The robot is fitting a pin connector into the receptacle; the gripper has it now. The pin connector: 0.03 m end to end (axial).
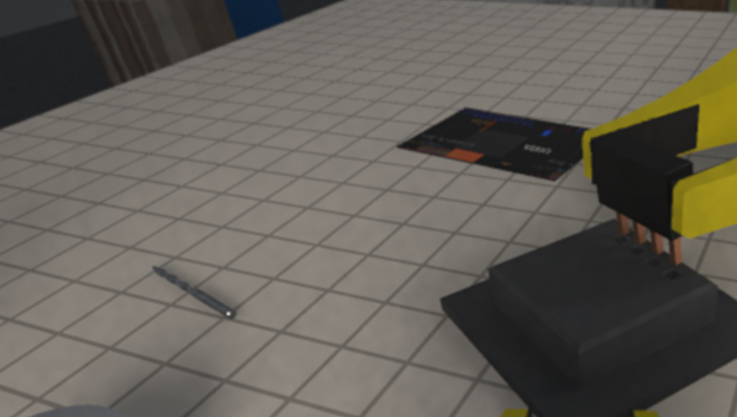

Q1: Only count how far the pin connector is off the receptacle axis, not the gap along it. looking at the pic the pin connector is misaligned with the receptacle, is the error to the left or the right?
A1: to the right
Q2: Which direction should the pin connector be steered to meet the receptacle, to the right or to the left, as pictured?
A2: It should be steered to the left.
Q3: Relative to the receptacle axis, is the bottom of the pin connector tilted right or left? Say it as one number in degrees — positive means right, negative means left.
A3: 7
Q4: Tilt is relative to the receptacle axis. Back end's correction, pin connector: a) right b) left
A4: a
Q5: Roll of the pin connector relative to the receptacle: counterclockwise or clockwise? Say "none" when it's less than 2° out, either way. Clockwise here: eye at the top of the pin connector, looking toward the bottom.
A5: none
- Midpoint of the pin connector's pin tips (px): (649, 246)
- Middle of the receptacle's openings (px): (645, 255)
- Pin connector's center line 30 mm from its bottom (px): (637, 151)
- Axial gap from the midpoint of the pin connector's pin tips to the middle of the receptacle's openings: 2 mm
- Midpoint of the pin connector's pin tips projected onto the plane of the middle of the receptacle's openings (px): (649, 252)
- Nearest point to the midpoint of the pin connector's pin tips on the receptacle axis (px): (645, 249)
